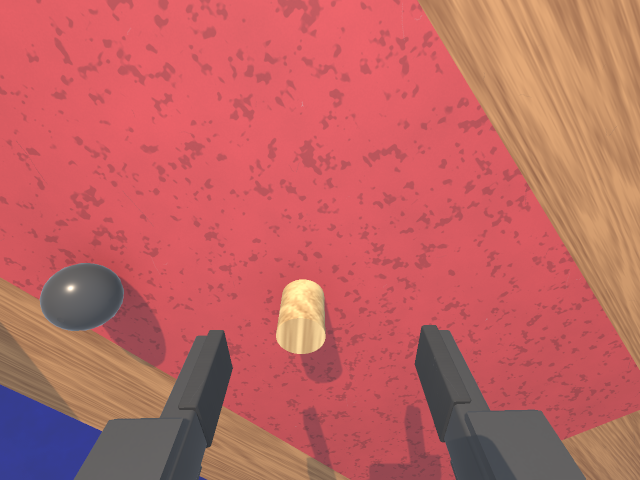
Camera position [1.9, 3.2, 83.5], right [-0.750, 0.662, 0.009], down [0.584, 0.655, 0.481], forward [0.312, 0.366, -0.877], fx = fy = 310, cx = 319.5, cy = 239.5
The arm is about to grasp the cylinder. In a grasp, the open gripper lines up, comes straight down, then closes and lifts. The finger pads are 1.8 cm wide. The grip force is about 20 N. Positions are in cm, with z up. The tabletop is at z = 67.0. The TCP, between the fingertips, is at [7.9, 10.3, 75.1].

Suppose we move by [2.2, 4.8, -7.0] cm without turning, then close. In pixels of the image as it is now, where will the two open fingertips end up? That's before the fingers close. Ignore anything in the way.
[289, 319] and [398, 317]

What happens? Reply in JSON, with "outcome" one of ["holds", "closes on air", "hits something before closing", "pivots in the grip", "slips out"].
{"outcome": "hits something before closing"}

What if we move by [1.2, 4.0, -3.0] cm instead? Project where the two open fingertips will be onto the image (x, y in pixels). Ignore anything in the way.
[286, 355] and [423, 352]

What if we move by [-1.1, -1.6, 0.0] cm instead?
[215, 311] and [420, 306]

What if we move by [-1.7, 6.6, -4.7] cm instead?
[357, 331] and [482, 328]

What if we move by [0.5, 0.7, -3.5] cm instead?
[249, 306] and [395, 302]

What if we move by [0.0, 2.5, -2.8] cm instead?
[281, 331] and [428, 327]

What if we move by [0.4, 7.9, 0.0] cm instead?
[351, 440] and [501, 436]

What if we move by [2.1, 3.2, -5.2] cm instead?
[269, 325] and [392, 322]

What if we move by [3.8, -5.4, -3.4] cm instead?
[101, 268] and [260, 265]
